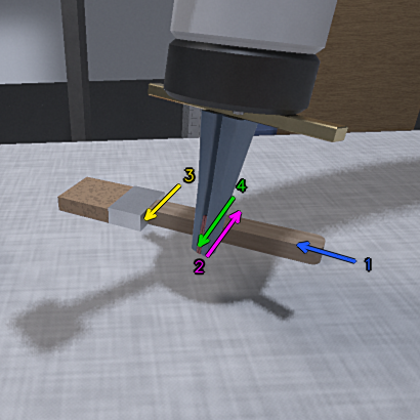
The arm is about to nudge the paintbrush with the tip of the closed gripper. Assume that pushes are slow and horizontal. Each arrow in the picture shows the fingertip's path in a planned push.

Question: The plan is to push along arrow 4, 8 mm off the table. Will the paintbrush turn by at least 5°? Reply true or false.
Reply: true
